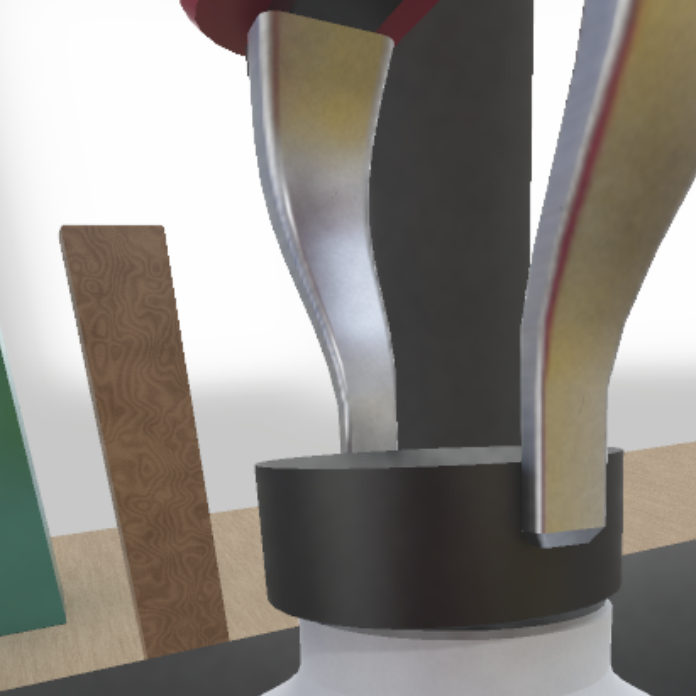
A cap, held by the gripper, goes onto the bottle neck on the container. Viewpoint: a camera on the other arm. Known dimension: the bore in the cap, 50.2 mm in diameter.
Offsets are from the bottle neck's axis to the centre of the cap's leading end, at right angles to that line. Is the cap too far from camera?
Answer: No

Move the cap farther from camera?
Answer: Yes

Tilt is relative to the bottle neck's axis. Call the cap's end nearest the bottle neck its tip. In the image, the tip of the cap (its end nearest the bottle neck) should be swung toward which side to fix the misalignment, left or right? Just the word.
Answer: left

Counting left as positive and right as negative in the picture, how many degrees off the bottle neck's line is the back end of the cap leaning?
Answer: 2°

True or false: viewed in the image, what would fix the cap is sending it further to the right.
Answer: True
